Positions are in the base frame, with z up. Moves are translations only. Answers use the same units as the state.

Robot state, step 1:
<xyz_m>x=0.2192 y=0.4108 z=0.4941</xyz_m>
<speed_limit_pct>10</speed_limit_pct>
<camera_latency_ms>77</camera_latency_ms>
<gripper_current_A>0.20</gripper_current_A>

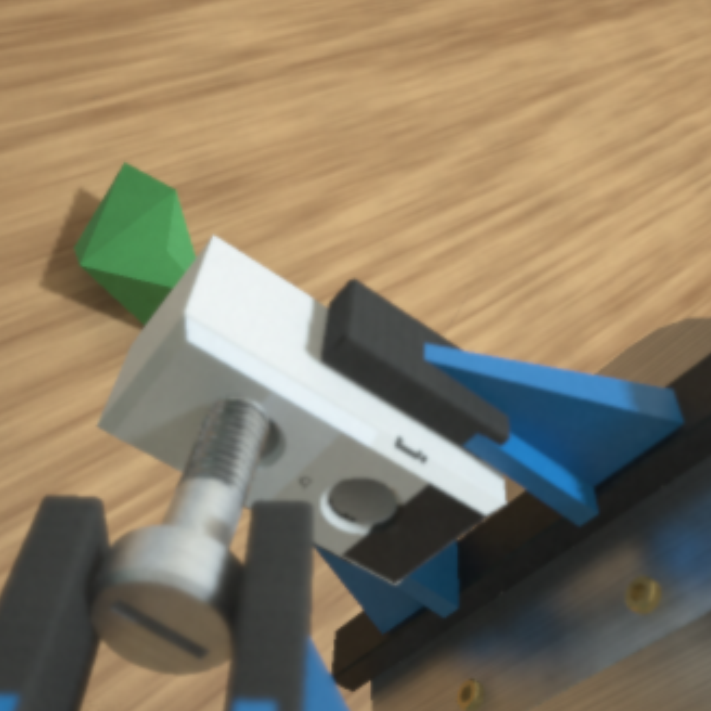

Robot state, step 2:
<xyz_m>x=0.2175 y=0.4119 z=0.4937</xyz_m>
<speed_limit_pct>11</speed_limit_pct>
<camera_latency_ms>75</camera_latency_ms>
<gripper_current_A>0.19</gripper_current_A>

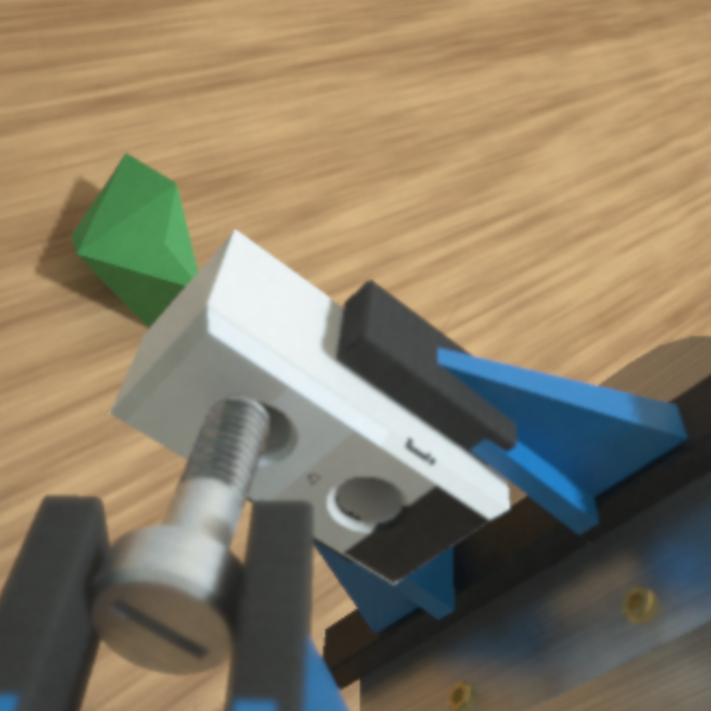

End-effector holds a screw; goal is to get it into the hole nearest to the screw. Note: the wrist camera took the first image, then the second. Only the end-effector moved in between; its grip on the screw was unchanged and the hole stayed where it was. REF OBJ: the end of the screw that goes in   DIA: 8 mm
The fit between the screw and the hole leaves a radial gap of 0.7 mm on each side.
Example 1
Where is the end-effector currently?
x=0.2175 y=0.4119 z=0.4937
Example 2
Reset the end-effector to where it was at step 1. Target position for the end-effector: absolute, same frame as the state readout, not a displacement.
x=0.2192 y=0.4108 z=0.4941
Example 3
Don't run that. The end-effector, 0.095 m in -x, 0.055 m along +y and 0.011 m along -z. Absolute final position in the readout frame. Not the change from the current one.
x=0.1225 y=0.4669 z=0.4827
